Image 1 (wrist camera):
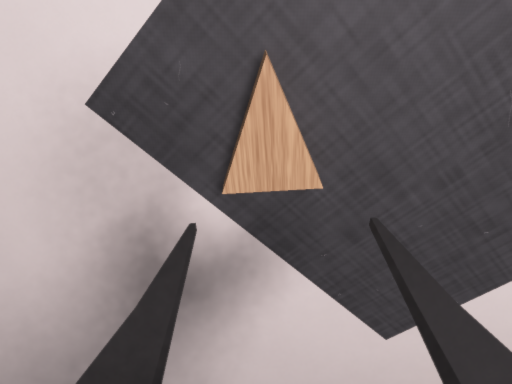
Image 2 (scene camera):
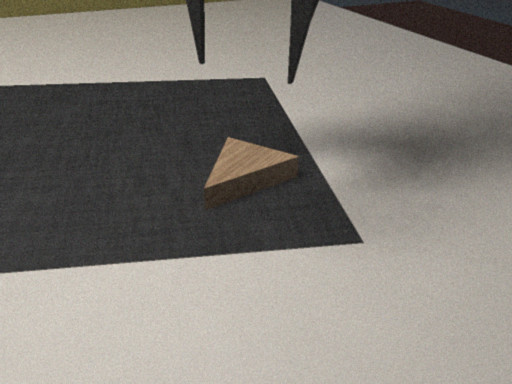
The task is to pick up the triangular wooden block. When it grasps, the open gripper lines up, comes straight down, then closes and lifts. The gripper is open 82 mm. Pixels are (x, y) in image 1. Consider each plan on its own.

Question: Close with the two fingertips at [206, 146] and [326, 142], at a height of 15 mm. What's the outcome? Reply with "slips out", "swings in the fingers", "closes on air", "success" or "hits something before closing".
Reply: success

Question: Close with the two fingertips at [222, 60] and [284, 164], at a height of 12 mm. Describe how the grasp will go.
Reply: A finger hits the triangular wooden block on the way in.

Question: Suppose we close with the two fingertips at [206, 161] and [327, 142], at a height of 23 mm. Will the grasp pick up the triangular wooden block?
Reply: No.

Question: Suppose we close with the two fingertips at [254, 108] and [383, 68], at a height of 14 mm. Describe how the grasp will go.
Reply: A finger hits the triangular wooden block on the way in.

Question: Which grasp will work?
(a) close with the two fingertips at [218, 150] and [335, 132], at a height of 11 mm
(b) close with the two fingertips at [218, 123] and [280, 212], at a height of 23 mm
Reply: (a)

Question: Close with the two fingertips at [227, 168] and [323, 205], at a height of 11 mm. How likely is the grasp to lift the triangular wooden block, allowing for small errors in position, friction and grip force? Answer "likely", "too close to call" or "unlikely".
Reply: too close to call
